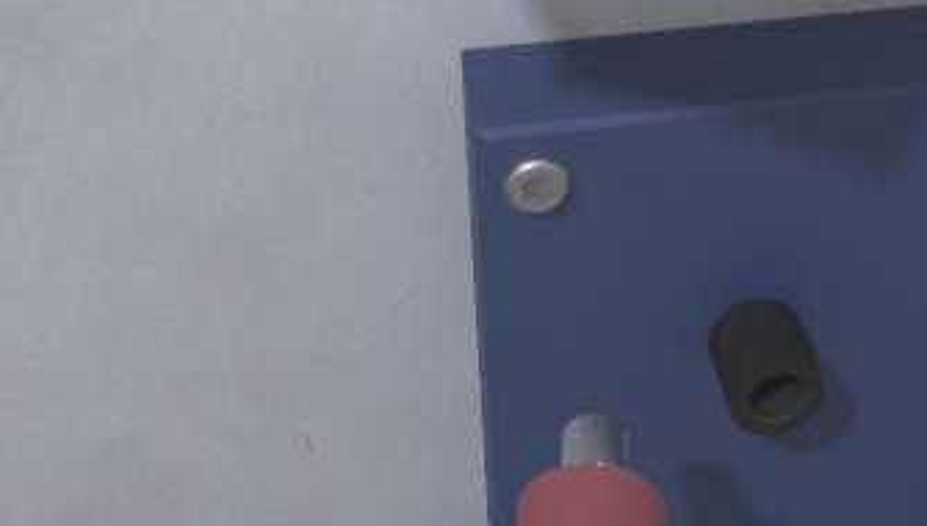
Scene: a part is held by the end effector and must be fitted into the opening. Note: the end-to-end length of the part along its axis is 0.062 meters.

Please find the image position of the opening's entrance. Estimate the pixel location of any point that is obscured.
x=778, y=398
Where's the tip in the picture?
x=595, y=434
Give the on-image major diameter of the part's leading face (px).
65
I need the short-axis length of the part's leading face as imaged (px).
44
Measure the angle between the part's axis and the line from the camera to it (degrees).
51
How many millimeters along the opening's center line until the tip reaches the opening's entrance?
11 mm
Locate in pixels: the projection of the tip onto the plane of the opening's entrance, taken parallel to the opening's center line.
x=575, y=341
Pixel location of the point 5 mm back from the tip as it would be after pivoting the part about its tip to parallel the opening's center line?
x=606, y=484
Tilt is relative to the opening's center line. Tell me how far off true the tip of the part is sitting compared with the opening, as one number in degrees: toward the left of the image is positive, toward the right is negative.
-12°
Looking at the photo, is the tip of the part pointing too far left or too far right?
It's pointing too far right.
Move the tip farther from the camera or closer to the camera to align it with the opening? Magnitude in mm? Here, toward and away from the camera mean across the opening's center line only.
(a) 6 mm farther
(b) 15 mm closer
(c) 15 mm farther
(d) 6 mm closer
c
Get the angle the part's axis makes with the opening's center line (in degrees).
12
